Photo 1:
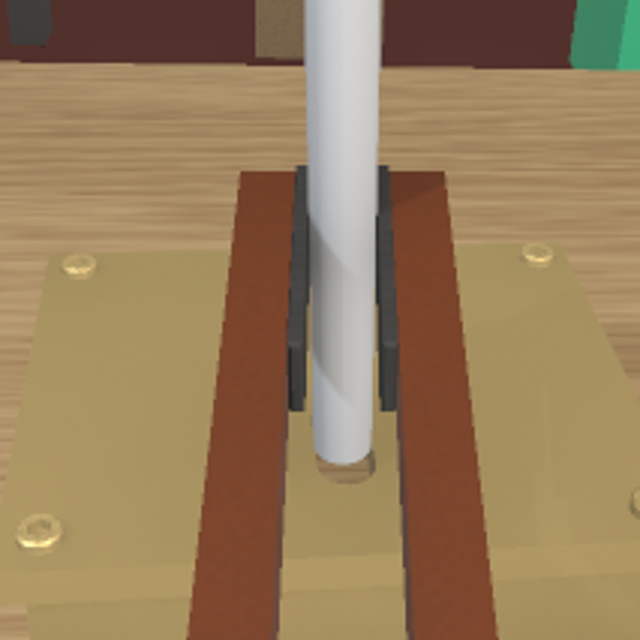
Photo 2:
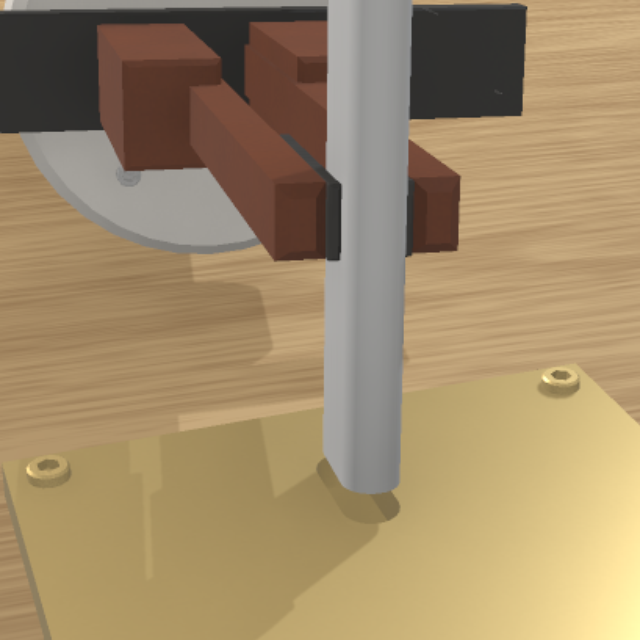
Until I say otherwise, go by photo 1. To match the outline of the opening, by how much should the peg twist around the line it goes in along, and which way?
Anticlockwise, 6°.
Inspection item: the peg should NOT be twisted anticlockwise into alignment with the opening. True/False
False
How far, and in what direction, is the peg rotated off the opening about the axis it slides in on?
6 degrees clockwise
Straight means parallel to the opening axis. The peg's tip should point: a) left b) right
a
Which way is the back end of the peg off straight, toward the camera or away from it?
Toward the camera, by 8°.
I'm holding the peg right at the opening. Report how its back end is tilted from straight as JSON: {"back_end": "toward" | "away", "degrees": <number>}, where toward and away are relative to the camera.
{"back_end": "toward", "degrees": 8}
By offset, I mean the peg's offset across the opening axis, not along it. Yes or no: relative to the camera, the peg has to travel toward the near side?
Yes
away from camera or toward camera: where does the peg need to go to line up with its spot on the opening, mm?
toward camera, 1 mm
